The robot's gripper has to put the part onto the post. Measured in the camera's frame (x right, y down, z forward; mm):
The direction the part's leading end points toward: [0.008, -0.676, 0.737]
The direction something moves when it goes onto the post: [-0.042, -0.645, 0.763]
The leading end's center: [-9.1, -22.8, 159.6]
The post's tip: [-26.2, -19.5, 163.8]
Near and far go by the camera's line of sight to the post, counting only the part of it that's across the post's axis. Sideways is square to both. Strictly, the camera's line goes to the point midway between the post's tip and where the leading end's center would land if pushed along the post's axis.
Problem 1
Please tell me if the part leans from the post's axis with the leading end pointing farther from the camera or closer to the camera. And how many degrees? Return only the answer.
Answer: Closer, 3°

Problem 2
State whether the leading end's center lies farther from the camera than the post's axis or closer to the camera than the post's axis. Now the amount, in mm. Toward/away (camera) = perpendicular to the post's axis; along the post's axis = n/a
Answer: Closer, 7.4 mm

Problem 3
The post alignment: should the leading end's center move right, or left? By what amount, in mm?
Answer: Left, 16.2 mm

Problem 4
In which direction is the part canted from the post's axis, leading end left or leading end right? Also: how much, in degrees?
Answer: Right, 3°
